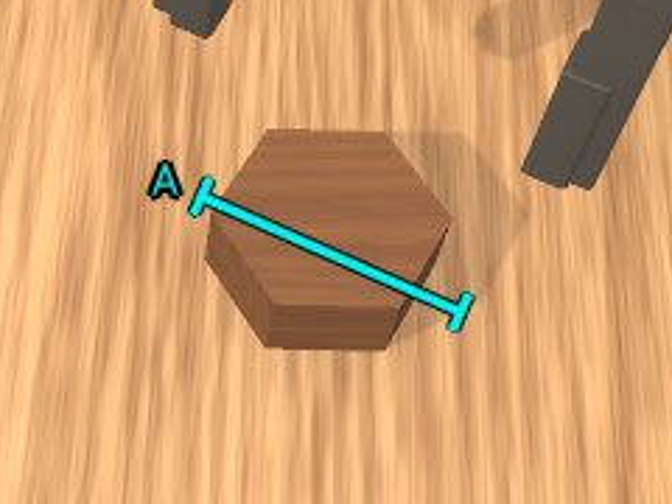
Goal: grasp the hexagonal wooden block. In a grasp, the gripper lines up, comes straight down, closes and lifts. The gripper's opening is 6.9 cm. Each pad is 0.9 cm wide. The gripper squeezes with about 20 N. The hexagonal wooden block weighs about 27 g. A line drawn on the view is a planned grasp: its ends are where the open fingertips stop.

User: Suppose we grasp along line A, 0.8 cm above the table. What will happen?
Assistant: It's held firmly, and lifts cleanly.
